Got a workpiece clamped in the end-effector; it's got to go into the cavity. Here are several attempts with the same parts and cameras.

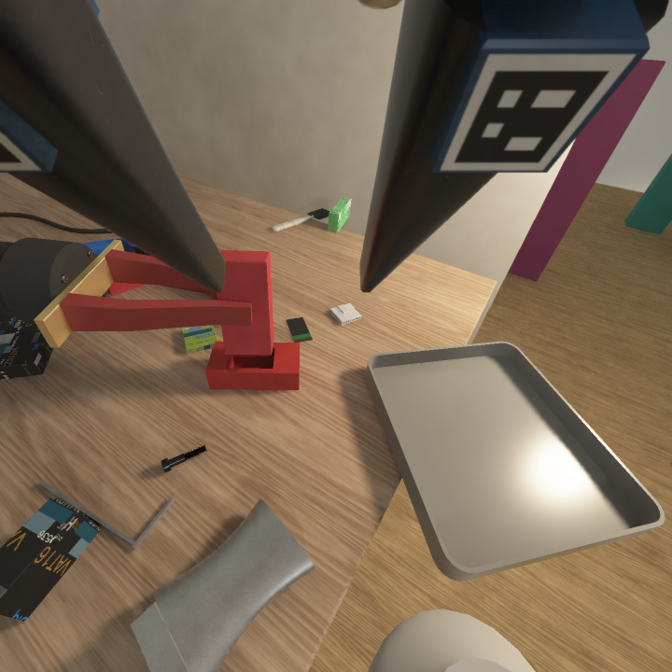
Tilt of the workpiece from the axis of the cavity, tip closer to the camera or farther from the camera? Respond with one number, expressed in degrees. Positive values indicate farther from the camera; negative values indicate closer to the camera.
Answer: -10
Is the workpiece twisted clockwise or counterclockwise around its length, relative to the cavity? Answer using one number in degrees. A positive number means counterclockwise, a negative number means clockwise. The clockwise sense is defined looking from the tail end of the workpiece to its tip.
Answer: -1
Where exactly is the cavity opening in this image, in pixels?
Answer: (251, 357)
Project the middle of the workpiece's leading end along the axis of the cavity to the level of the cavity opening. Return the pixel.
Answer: (252, 357)
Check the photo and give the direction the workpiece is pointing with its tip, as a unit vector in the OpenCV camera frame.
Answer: [-0.05, 0.84, 0.53]

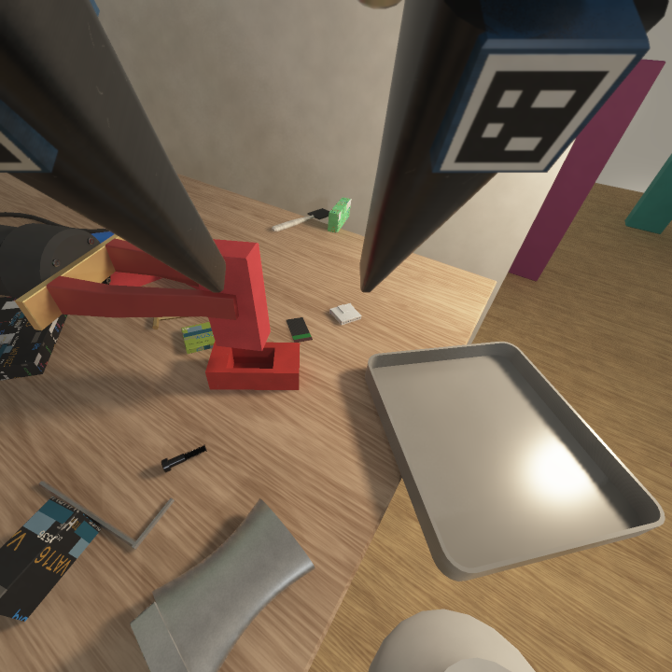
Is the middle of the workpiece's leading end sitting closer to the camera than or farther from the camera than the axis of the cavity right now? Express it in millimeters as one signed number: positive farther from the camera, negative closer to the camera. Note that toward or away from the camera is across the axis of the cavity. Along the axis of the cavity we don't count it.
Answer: -3.3
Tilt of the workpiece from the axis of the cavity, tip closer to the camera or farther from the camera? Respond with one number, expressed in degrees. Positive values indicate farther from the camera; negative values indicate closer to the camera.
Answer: -1
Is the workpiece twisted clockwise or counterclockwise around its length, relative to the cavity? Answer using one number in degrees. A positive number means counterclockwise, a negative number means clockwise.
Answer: -11
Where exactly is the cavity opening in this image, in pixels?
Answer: (251, 357)
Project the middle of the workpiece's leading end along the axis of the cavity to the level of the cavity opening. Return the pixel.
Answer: (247, 360)
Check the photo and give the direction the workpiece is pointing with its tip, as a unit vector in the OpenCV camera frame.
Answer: [-0.02, 0.74, 0.67]

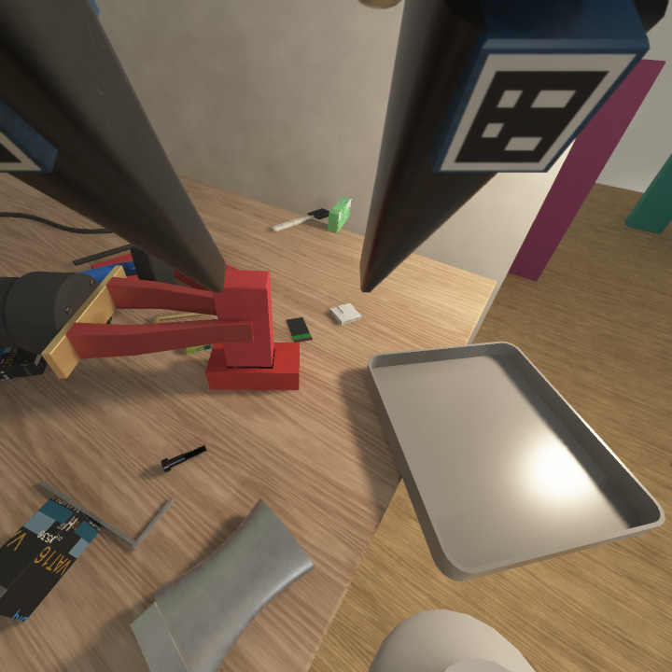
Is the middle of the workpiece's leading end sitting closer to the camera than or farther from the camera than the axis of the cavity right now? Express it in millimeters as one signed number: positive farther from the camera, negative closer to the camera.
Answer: 0.0
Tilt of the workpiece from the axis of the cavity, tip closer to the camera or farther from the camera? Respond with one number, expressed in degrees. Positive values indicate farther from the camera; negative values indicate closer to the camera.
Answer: 0
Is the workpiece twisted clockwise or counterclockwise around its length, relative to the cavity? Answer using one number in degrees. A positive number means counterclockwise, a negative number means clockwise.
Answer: 0
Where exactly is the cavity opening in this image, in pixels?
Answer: (251, 357)
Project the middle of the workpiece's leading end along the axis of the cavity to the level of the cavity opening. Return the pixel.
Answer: (251, 357)
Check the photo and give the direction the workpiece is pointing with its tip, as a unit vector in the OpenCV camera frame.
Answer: [-0.07, 0.74, 0.67]

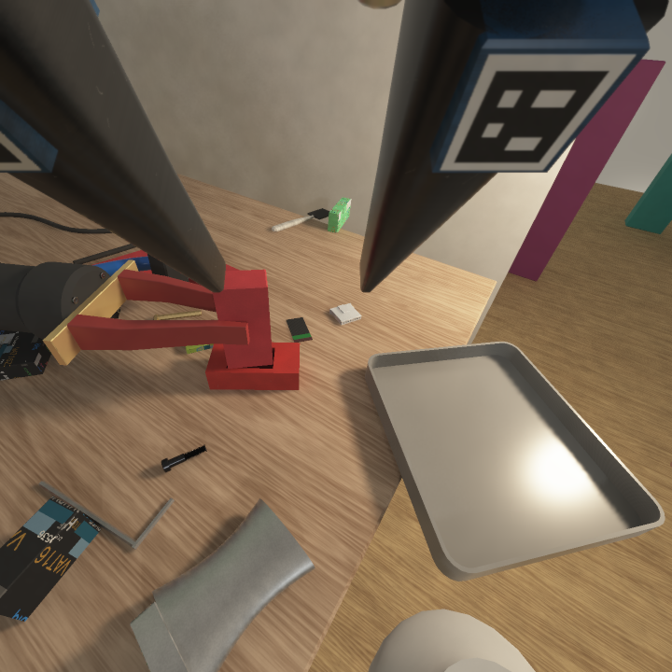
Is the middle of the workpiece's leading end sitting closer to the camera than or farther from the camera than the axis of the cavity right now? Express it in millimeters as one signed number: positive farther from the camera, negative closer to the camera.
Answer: -0.2
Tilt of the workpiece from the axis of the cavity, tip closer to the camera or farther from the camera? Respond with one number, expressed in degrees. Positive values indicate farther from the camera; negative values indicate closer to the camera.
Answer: 0
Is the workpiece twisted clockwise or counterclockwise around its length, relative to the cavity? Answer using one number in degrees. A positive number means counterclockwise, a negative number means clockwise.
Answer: 8
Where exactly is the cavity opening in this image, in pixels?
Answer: (251, 357)
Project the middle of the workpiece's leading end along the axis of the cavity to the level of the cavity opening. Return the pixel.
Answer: (250, 357)
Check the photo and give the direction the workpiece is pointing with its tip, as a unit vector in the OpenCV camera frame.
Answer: [-0.07, 0.74, 0.67]

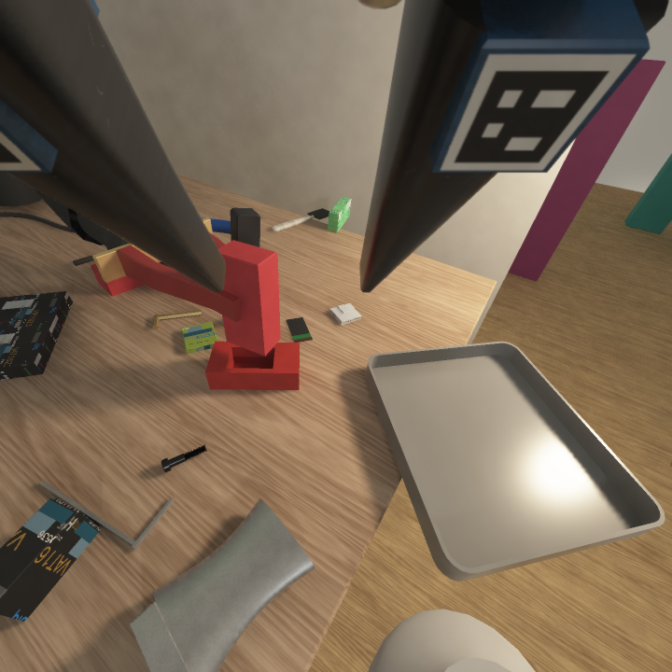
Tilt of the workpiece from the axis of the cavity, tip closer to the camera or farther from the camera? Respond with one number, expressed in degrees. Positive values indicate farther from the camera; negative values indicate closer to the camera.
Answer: -2
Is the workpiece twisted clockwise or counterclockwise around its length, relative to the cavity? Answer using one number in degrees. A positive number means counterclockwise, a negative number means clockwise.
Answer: -28
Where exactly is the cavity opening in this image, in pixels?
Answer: (251, 357)
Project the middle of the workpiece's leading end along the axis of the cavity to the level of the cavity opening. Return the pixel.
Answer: (255, 357)
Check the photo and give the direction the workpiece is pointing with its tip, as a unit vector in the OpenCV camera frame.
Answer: [-0.07, 0.76, 0.65]

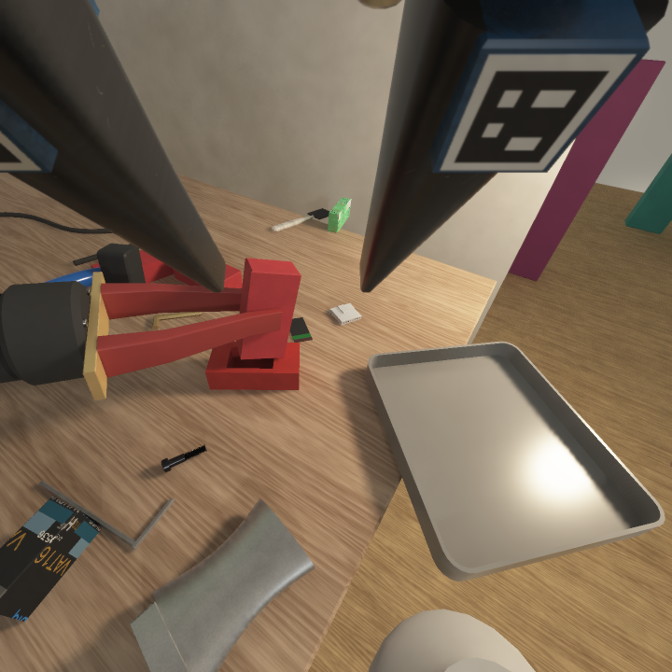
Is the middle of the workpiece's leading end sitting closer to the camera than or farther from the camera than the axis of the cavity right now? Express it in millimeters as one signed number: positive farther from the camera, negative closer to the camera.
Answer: 2.3
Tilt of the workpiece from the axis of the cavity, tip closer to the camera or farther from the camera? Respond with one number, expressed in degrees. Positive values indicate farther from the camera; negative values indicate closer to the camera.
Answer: -6
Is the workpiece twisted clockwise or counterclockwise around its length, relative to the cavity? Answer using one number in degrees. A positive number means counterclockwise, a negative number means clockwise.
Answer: 18
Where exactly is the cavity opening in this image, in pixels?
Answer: (251, 357)
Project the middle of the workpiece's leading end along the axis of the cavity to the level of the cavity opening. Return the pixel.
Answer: (260, 354)
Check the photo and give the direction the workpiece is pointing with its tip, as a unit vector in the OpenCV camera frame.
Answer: [-0.24, 0.81, 0.54]

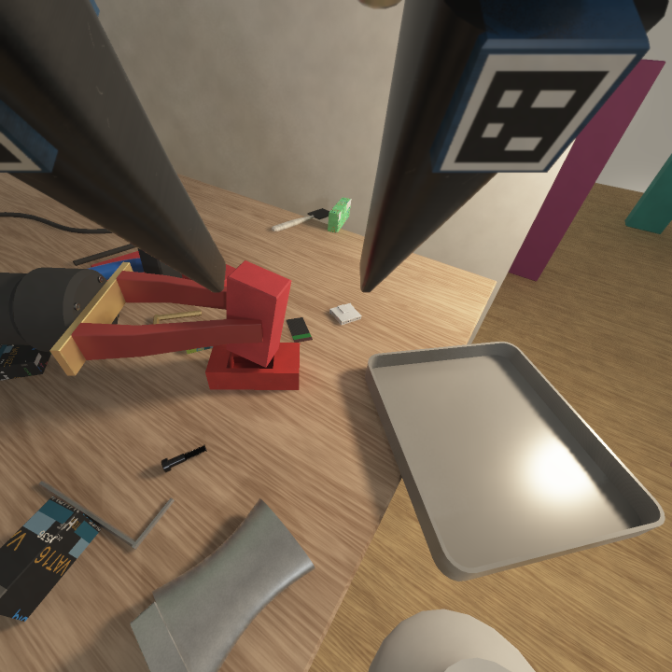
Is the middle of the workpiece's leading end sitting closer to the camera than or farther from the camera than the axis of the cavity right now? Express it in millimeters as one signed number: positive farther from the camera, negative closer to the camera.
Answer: 2.4
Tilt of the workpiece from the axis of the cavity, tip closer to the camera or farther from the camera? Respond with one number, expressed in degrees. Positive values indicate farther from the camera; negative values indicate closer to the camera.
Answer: 9
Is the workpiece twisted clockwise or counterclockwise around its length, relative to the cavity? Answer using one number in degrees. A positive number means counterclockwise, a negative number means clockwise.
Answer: -22
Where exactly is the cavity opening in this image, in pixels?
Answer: (251, 357)
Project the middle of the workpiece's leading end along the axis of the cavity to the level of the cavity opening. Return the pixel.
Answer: (253, 355)
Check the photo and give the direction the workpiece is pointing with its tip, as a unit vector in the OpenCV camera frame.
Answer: [-0.23, 0.64, 0.73]

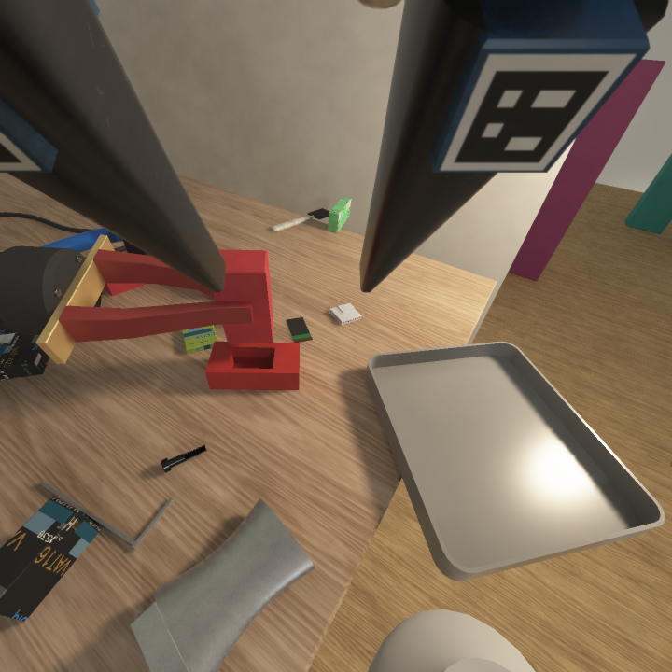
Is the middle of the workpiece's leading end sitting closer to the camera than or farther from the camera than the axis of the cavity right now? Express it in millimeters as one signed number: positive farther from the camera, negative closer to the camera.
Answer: 12.6
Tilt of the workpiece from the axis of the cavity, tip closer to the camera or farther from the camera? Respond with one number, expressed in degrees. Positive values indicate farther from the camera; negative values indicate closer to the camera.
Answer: 11
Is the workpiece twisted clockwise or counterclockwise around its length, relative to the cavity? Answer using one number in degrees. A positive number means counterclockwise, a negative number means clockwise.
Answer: 2
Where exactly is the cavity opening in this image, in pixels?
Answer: (251, 357)
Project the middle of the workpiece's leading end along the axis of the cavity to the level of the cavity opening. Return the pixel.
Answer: (253, 347)
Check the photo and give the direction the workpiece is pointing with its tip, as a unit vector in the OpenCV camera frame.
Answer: [-0.08, 0.60, 0.80]
